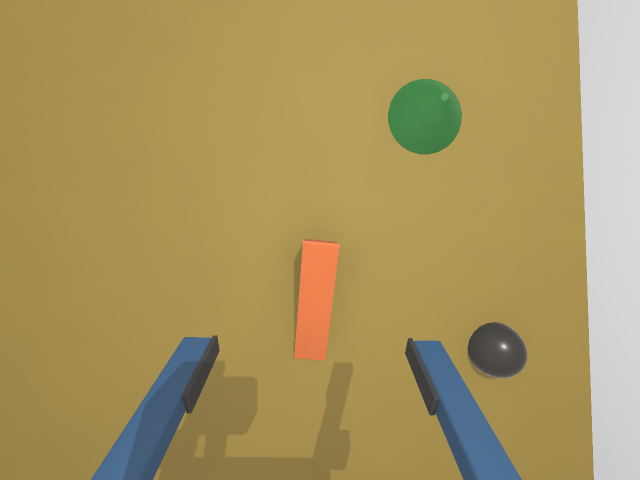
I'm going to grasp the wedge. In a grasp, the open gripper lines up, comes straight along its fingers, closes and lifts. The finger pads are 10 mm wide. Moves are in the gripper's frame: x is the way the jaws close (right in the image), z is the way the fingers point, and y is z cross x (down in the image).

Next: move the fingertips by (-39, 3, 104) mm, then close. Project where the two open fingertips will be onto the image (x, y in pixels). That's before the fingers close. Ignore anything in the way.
(216, 252) and (320, 254)

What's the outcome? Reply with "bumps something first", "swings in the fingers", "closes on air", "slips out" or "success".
bumps something first

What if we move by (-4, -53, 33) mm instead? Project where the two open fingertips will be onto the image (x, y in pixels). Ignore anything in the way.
(221, 212) and (394, 216)

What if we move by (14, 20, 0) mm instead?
(251, 374) and (426, 376)
